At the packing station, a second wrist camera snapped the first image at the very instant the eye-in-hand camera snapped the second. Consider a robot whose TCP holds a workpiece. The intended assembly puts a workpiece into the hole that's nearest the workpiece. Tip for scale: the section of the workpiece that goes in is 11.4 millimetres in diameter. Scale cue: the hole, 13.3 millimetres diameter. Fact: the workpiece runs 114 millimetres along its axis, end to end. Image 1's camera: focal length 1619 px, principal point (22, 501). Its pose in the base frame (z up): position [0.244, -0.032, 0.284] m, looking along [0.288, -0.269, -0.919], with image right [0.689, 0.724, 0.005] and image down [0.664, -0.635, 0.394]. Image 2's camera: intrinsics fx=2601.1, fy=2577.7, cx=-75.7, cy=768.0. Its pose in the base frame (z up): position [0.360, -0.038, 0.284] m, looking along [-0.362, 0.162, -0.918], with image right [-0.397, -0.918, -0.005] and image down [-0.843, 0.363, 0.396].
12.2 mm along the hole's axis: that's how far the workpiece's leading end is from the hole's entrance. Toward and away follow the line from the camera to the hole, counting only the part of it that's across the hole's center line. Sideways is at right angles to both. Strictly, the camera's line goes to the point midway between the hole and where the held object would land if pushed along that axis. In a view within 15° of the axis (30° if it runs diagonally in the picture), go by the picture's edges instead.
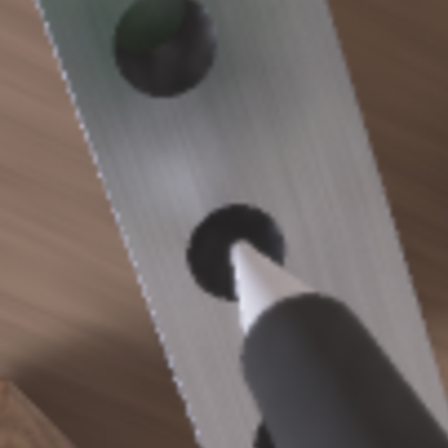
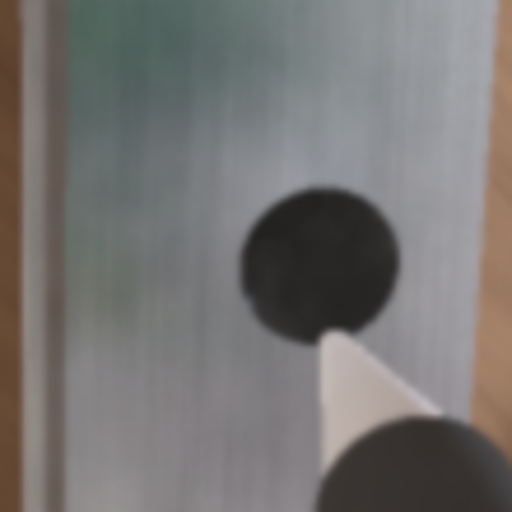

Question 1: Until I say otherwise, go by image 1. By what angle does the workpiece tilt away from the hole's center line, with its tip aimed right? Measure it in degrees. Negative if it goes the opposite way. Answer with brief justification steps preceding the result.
Tip at (241, 250)
50 mm back along its center line: (316, 374)
If it were straight, that would be at (306, 378)
The difference has a component of 10.3 px right
At about 10.34 px/mm, that's 10.3 / 10.34 = 1.0 mm
Its tail end leans asin(1.0 / 50) = 1° that way, so its tip points left
So: -1

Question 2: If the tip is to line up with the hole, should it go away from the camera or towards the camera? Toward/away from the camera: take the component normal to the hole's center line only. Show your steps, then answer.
Image 1: tip at (241, 250), hole at (236, 253)
Image 2: tip at (335, 345), hole at (319, 266)
Let g be the gap along the axis, d the offset away from image 1's camera, and s the offset to the right in image 1
s ≈ 0.7 mm
In image 1 it looks 0.0 mm out along the axis: 0.28 g + 0.96 d - 0.01 s = 0.0
In image 2 it looks 5.9 mm out along the axis: 0.25 g - 0.87 d - 0.42 s = 5.9
Solving: g = 12.3 mm, d = -3.6 mm
So: away
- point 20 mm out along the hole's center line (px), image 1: (256, 294)
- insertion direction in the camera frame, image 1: [0.00, -0.39, 0.92]
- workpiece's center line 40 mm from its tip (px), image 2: (409, 497)
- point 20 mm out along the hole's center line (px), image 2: (355, 324)
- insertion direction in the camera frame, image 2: [0.01, -0.40, 0.92]
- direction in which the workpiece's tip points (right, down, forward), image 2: [0.02, -0.40, 0.92]
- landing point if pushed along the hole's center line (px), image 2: (314, 309)
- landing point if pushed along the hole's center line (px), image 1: (229, 227)
